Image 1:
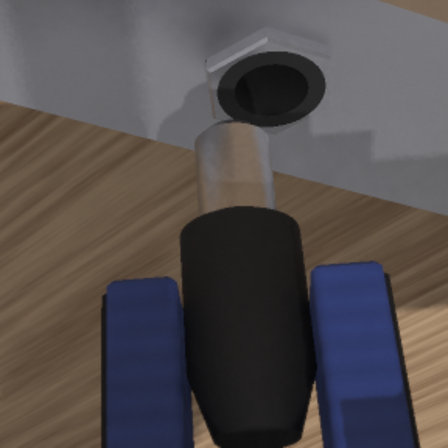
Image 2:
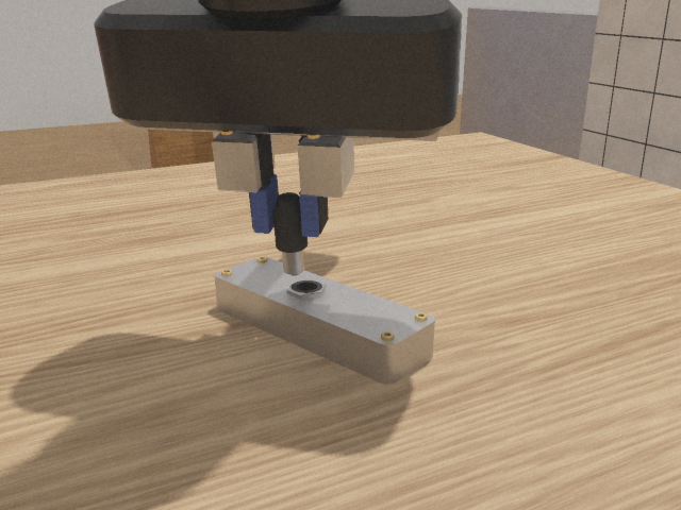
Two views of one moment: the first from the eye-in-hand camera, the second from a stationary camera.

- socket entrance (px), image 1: (271, 90)
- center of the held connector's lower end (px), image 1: (230, 133)
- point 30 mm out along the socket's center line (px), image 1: (299, 291)
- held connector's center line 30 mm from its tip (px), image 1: (251, 371)
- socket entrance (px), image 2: (306, 286)
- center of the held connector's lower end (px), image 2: (294, 272)
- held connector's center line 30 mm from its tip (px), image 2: (289, 212)
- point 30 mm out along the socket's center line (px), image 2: (305, 223)
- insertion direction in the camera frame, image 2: [0.00, 0.93, 0.36]
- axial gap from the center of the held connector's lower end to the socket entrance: 6.5 mm
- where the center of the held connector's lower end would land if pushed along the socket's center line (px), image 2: (294, 285)
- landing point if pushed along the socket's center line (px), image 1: (227, 95)
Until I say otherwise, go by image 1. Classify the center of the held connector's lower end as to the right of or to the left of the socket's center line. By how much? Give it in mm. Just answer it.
left, 5.7 mm
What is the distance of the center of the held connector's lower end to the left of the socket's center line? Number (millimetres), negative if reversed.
5.7
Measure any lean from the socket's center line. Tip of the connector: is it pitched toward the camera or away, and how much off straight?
Toward, 9°
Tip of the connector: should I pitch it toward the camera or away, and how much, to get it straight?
Away, 9°
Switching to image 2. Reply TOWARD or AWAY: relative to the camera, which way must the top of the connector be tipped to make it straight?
AWAY
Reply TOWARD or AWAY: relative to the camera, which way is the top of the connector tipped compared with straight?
TOWARD
